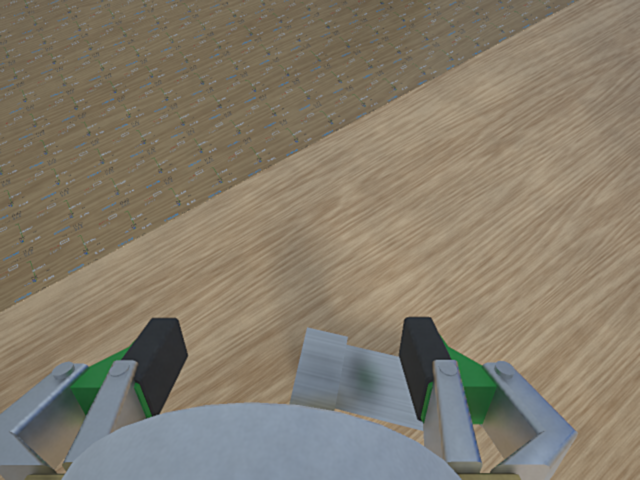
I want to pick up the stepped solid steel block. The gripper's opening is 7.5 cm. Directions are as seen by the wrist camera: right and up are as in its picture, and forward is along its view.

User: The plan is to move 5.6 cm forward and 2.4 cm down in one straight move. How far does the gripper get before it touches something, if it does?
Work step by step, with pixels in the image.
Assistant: Path of the gripper's tip: [292, 337] to [302, 349]
Height above the table: 9.8 cm to 3.8 cm
Nothing is in the way.
Answer: All the way
